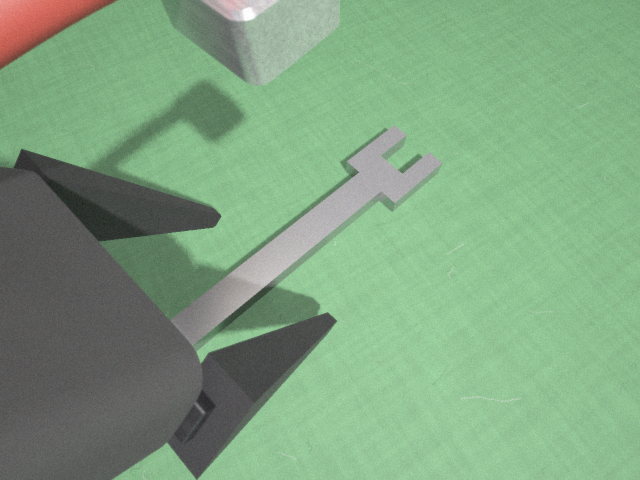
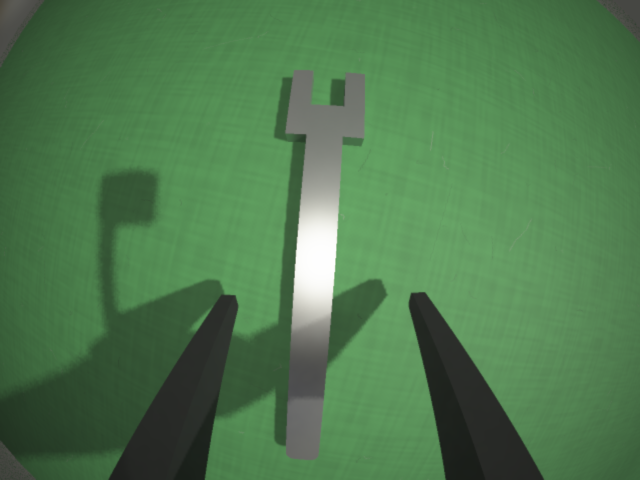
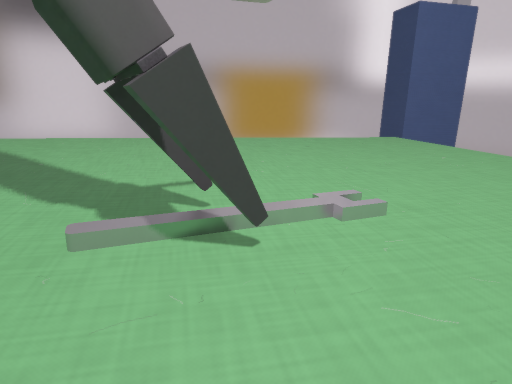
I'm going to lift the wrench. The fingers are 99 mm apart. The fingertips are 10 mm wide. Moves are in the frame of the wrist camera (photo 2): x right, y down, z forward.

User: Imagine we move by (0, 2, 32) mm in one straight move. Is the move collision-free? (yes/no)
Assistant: no

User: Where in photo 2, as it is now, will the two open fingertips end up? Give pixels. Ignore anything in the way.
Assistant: (251, 293) and (395, 291)
